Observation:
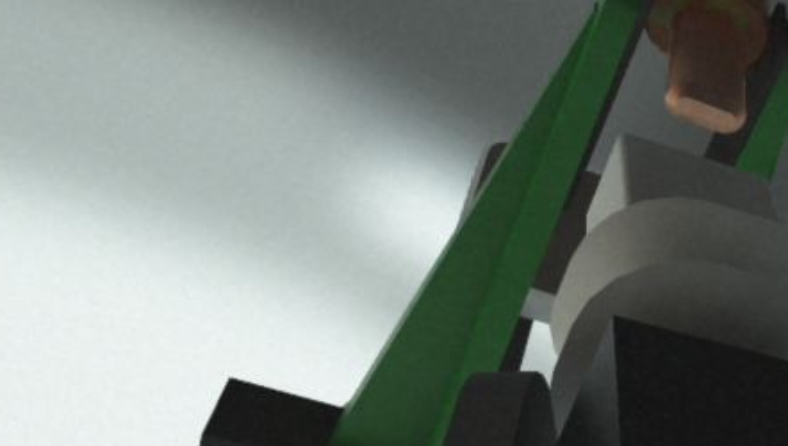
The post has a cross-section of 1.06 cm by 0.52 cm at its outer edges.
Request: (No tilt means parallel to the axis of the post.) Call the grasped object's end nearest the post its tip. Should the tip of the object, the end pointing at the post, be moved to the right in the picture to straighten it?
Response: Yes
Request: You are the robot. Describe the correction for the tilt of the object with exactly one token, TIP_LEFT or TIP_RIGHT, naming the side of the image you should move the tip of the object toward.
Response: TIP_RIGHT
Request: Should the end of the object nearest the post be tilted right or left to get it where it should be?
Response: right
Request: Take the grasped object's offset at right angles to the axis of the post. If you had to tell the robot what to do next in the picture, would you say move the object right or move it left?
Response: I'd say move it right.
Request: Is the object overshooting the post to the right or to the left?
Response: left
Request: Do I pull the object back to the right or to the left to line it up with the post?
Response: right
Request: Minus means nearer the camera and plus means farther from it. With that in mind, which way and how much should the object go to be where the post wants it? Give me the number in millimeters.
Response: +4.7 mm
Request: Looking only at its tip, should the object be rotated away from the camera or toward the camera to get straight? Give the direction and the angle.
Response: Toward the camera, 5°
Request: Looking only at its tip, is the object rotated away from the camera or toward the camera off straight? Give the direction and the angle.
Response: Away from the camera, 5°
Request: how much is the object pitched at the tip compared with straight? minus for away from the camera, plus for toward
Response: -5°
